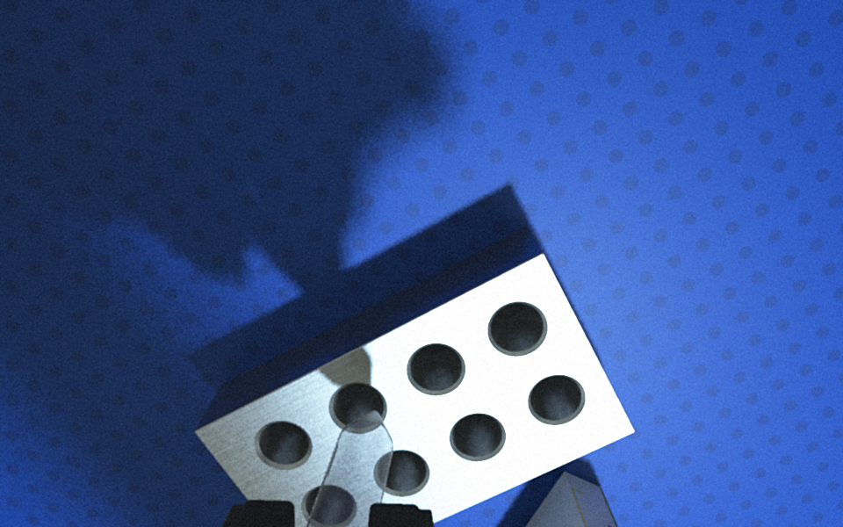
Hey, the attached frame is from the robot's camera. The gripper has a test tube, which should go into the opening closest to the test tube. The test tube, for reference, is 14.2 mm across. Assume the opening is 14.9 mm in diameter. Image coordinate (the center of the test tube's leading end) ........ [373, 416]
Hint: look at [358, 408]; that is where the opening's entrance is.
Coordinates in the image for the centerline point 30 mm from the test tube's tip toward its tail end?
[352, 490]

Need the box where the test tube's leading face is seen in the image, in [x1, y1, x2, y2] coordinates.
[367, 410, 380, 421]

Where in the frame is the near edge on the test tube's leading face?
[374, 410]

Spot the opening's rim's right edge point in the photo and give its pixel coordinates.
[383, 411]

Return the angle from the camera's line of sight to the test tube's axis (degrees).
34.2°

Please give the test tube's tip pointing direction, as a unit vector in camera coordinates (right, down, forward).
[0.09, -0.33, 0.94]

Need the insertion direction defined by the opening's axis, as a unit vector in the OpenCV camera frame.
[-0.01, -0.32, 0.95]

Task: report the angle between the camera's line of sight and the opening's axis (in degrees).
32.1°

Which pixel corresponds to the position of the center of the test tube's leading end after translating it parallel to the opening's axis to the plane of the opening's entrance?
[375, 397]

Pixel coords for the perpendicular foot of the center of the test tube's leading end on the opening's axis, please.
[355, 428]

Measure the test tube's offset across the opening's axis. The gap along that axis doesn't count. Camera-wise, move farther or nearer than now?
Farther

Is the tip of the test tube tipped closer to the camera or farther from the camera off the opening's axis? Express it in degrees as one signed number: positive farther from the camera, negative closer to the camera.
-1.3

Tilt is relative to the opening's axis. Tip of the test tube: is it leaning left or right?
Right.
